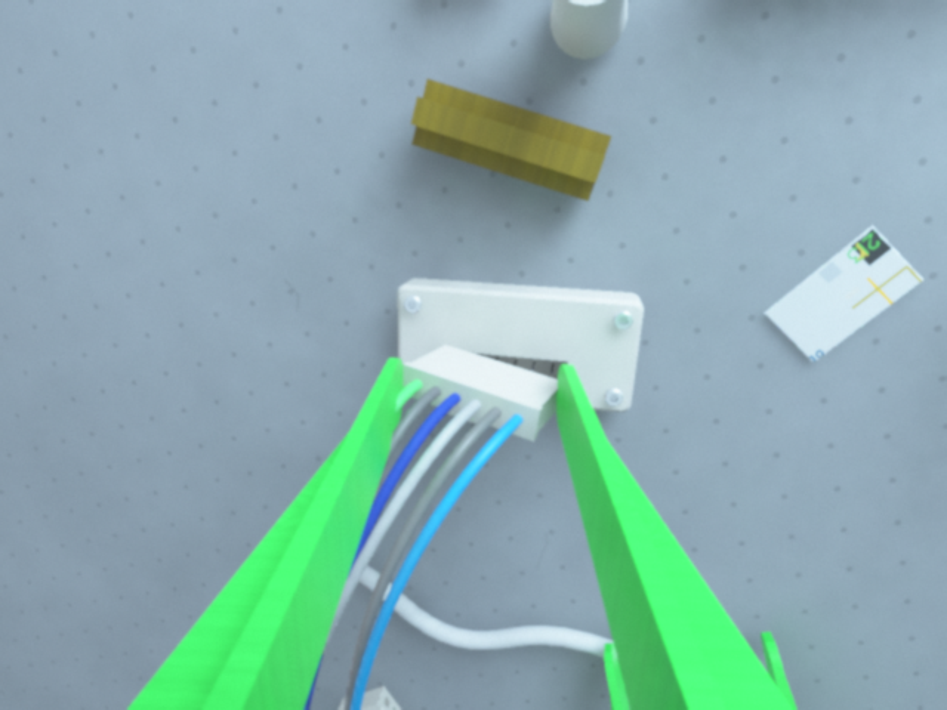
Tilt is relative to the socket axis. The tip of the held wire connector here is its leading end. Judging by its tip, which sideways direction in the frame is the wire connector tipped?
Right
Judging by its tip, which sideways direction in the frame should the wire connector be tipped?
Left
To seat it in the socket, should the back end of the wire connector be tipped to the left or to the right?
right
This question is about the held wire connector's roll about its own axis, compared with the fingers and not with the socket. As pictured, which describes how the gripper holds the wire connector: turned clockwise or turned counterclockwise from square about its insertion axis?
It's held turned clockwise from square.
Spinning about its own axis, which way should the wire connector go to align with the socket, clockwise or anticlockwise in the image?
It should go anticlockwise.
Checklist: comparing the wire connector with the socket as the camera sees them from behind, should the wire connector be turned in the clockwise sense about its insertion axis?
No
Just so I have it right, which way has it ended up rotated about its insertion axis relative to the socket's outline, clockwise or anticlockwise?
Clockwise
